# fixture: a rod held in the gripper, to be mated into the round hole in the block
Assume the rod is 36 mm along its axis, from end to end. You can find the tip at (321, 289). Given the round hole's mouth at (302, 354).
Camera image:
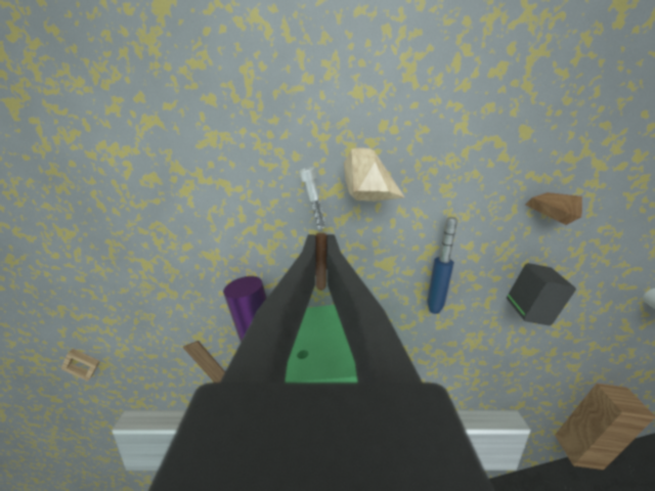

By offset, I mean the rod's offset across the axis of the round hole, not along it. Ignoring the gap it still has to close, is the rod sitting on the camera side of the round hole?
No

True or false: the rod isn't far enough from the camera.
False

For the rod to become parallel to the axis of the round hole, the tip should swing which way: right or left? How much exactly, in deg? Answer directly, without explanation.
11 degrees right

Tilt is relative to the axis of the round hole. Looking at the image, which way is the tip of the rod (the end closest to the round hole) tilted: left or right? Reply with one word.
left
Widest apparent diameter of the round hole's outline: 12 px
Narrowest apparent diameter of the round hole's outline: 9 px
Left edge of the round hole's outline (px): (296, 356)
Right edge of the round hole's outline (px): (308, 352)
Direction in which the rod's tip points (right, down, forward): [0.00, 0.93, 0.37]

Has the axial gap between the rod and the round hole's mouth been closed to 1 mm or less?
No
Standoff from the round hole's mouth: 33 mm
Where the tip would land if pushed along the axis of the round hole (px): (329, 330)
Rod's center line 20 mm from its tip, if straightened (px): (315, 261)
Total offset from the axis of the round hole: 25 mm
